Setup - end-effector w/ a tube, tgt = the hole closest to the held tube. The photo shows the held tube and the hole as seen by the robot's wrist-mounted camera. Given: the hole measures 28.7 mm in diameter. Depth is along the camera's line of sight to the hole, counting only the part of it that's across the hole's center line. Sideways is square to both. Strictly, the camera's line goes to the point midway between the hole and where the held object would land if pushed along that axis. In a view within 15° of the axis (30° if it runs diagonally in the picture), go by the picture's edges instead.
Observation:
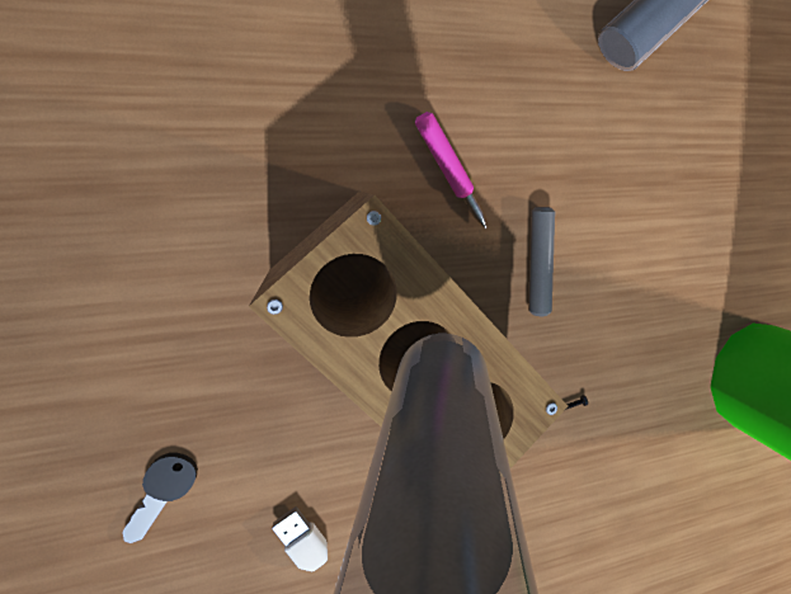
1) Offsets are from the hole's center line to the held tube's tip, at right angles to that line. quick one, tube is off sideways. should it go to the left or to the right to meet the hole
to the left

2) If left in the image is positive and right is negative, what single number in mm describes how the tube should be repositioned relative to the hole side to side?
+3.7 mm

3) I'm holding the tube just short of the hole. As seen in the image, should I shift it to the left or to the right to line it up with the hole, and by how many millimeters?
To the left, 3.7 mm

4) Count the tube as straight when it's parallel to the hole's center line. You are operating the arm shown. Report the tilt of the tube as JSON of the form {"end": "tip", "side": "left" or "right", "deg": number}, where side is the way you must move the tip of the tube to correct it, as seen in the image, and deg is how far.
{"end": "tip", "side": "left", "deg": 12}

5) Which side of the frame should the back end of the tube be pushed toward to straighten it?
Right

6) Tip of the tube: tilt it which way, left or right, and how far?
12° to the left

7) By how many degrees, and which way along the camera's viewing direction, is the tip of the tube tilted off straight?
8° away from the camera

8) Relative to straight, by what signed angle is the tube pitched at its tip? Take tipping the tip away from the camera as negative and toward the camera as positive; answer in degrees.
-8°

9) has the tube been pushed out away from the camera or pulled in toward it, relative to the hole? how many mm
pulled in toward the camera, 4.9 mm
